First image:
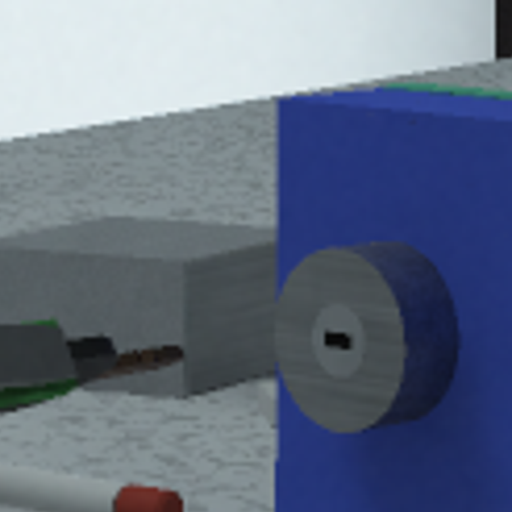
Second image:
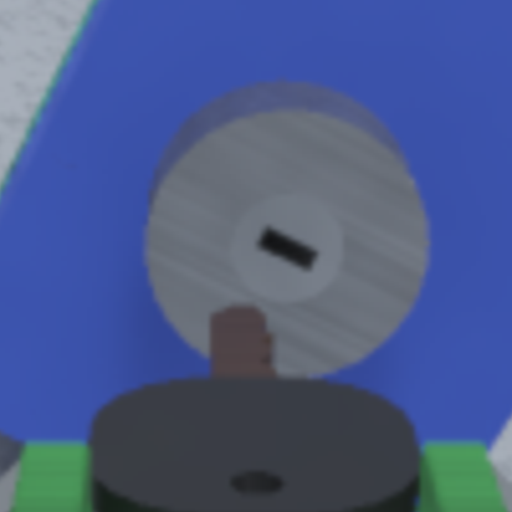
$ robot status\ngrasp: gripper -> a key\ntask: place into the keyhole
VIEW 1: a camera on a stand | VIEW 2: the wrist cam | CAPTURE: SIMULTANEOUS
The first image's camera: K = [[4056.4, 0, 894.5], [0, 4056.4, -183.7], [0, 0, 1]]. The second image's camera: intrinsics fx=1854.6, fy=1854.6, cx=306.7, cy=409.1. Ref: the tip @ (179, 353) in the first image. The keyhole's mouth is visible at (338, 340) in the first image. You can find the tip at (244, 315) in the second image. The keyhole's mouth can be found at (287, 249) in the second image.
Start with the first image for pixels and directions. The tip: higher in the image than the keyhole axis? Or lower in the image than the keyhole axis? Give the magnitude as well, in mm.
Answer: 2.1 mm higher
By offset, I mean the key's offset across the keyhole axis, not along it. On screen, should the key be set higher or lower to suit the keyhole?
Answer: lower
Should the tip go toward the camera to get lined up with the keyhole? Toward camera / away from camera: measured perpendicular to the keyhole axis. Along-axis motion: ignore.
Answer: yes
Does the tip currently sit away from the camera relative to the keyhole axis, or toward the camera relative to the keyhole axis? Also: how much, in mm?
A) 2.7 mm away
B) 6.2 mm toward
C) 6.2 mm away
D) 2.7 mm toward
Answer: C
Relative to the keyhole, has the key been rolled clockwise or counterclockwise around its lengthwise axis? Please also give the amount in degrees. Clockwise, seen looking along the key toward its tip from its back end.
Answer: 27 degrees counterclockwise
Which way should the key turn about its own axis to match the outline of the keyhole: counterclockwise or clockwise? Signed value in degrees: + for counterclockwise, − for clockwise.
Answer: -27
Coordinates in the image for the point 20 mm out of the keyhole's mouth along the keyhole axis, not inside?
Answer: (251, 355)
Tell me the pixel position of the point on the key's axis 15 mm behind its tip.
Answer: (109, 365)
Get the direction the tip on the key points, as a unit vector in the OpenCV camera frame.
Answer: [0.61, -0.02, 0.79]
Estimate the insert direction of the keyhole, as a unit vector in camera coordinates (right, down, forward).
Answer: [0.61, -0.02, 0.79]
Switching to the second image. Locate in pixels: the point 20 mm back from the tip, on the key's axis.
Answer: (249, 400)
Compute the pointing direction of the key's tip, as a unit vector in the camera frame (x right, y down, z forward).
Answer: [-0.05, -0.40, 0.91]
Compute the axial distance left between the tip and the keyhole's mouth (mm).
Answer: 29.8
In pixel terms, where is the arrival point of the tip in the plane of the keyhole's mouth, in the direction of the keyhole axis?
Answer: (237, 217)
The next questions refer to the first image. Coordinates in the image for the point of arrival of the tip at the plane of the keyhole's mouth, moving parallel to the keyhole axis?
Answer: (311, 332)
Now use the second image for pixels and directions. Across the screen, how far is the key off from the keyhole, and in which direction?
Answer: 5.0 mm to the left
